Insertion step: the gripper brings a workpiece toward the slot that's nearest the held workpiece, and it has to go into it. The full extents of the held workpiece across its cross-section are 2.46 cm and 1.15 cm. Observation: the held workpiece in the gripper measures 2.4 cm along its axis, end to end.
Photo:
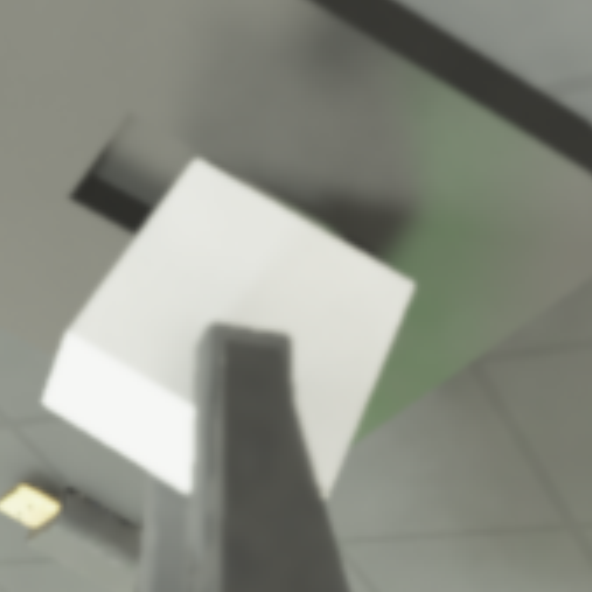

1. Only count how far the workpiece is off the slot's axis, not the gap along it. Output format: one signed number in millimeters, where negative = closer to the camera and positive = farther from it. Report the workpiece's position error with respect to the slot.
-1.8

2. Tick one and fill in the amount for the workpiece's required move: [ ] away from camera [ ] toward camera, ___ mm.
Away from camera, 1.8 mm

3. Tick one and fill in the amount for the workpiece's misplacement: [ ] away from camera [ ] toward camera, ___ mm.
Toward camera, 1.8 mm

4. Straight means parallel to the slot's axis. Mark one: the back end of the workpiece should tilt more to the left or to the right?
right

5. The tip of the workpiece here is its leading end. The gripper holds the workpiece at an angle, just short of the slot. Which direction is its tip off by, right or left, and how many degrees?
Right, 11.4 degrees

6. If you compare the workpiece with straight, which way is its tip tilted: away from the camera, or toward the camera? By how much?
Away from the camera, 1.7 degrees

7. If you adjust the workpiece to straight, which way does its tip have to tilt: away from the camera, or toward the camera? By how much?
Toward the camera, 1.7 degrees

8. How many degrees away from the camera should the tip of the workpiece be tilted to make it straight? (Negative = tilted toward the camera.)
-1.7°

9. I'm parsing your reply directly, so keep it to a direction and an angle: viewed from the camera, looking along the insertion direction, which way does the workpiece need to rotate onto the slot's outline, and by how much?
clockwise 12.1°

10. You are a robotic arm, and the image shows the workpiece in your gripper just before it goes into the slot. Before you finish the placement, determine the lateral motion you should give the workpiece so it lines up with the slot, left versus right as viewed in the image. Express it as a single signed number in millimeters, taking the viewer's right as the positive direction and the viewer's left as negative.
-7.6 mm

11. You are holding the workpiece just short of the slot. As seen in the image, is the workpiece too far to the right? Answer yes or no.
Yes

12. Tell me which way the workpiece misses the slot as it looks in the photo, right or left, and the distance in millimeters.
Right, 7.6 millimeters
